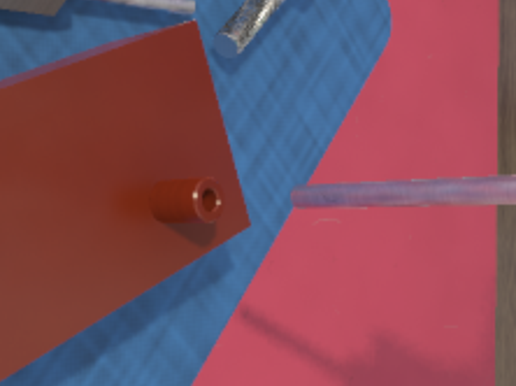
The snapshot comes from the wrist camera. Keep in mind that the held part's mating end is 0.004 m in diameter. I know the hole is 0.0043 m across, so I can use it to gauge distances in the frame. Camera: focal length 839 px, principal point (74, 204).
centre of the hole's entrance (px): (210, 199)
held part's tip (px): (294, 196)
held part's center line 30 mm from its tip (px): (471, 191)
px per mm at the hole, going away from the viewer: 3.5
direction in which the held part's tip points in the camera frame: [-0.62, 0.02, 0.78]
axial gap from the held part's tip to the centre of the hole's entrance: 21.6 mm
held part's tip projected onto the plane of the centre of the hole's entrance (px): (200, 200)
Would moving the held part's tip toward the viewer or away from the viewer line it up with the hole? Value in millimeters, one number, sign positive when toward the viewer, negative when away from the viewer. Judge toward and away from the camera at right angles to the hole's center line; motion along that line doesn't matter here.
-3.0
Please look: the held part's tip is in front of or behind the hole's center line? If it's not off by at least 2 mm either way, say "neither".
in front
